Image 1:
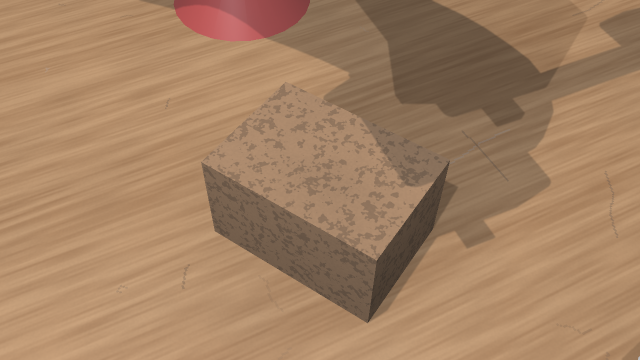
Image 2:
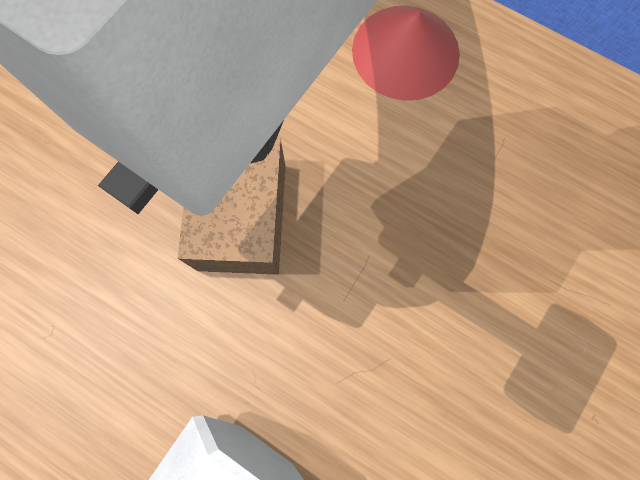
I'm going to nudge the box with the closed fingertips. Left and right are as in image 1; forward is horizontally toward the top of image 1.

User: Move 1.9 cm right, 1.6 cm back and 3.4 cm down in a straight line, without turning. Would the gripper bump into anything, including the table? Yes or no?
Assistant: No
